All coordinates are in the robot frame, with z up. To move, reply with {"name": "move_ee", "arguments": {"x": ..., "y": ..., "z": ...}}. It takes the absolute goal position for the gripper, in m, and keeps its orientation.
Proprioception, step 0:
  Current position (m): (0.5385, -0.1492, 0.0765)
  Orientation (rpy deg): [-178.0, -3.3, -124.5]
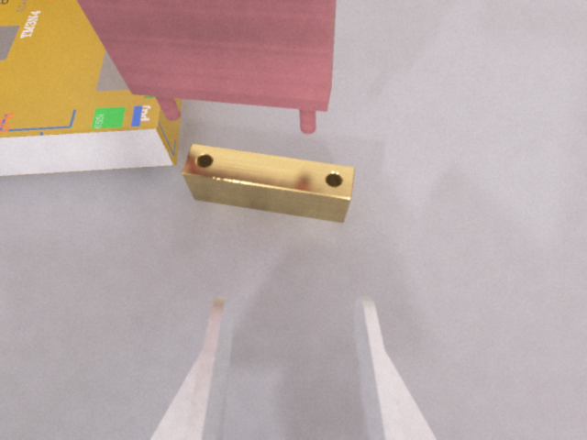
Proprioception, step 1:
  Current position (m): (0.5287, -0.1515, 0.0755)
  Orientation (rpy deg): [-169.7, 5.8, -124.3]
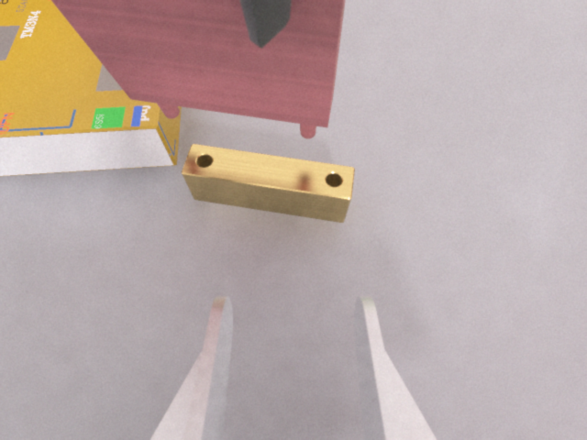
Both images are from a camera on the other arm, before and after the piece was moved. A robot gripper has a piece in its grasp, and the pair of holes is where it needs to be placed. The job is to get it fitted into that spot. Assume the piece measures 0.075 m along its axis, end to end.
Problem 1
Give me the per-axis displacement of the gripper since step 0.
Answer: (-0.0098, -0.0023, -0.0010)
